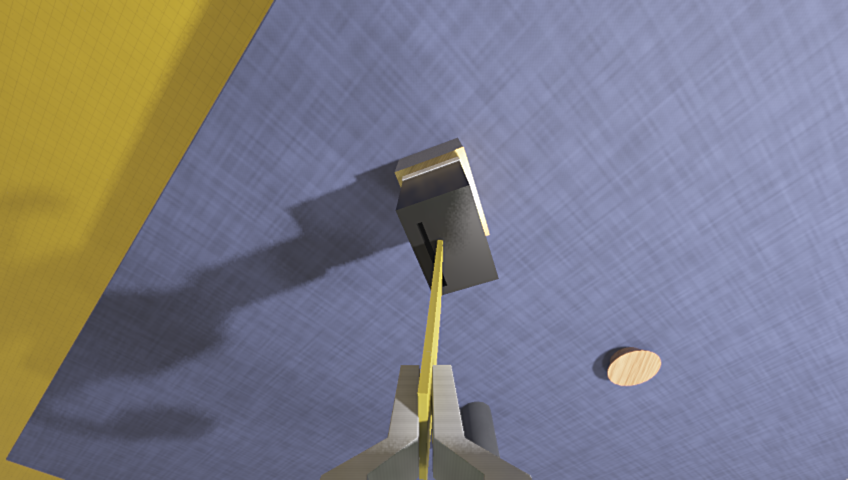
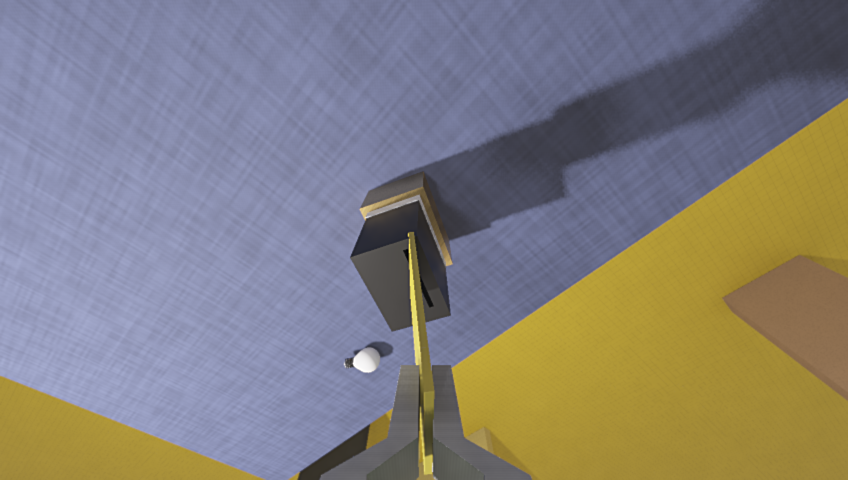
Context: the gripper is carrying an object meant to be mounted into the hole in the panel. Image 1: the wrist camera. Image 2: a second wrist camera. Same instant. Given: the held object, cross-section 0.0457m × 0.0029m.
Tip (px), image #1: [439, 273]
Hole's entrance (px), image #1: [432, 256]
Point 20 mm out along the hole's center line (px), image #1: [433, 275]
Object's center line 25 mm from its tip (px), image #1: [436, 299]
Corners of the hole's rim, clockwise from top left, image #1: [416, 223], [421, 221], [447, 285], [442, 287]
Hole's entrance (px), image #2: [419, 279]
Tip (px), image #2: [412, 266]
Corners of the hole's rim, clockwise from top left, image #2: [402, 250], [408, 248], [434, 306], [429, 307]
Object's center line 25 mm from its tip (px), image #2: [414, 292]
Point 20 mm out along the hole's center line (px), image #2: [418, 300]
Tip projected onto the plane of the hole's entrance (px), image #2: [412, 264]
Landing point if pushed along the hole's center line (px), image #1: [439, 272]
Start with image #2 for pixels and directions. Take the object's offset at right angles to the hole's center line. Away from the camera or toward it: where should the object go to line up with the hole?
Away from it
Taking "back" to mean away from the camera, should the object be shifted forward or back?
back
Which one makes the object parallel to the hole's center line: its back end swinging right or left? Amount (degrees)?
Left, 5°
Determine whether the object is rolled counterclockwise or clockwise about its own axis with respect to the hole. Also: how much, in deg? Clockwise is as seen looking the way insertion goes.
Clockwise, 20°
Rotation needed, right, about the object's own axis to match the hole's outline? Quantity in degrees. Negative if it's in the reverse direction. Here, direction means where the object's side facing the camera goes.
-20
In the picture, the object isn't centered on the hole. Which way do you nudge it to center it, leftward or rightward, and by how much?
Rightward, 4.8 mm
